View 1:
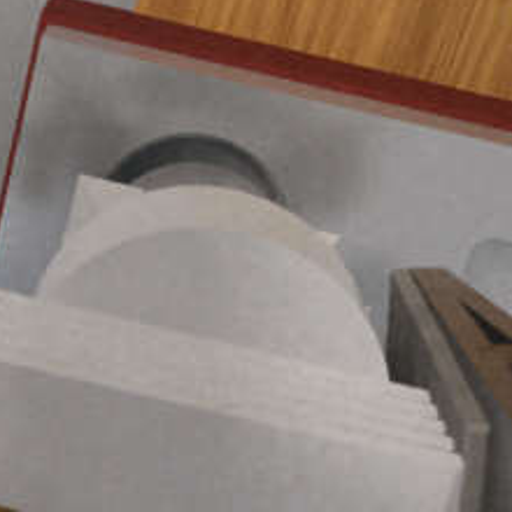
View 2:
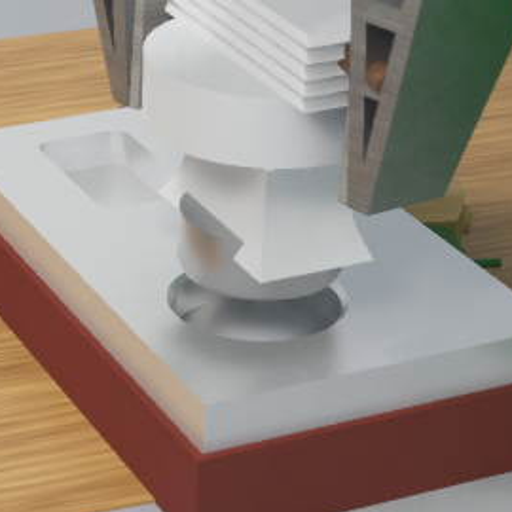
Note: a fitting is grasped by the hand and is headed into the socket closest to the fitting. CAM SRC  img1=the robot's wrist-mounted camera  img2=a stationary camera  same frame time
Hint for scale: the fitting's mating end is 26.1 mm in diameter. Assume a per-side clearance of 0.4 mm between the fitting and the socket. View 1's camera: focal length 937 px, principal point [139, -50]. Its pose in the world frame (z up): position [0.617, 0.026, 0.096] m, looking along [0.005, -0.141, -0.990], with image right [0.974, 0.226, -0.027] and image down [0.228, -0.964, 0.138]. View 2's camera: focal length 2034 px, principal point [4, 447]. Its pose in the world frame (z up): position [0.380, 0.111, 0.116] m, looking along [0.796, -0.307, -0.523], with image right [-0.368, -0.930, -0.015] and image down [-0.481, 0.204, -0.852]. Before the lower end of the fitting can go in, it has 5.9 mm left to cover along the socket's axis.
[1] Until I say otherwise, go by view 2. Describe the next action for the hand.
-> It's lined up and straight, so push it straight in.
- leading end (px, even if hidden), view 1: [192, 249]
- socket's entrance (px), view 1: [190, 229]
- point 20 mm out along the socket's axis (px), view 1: [194, 299]
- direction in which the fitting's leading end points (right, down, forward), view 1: [0.03, -0.14, 0.99]
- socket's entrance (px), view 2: [257, 297]
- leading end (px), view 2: [260, 263]
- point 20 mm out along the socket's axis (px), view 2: [263, 181]
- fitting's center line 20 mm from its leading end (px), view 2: [267, 145]
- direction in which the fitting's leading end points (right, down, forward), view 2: [0.01, 0.85, 0.53]
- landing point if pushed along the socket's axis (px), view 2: [258, 297]
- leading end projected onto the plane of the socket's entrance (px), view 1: [190, 231]
